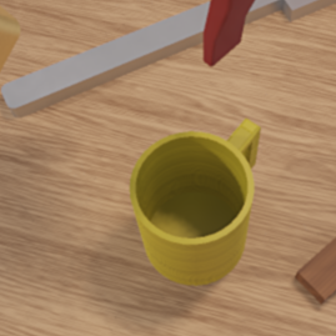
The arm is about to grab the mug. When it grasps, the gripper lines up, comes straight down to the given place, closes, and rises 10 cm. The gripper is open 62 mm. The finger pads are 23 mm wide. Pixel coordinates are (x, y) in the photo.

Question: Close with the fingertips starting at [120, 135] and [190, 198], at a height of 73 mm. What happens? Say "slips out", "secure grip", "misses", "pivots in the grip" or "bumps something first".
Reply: secure grip
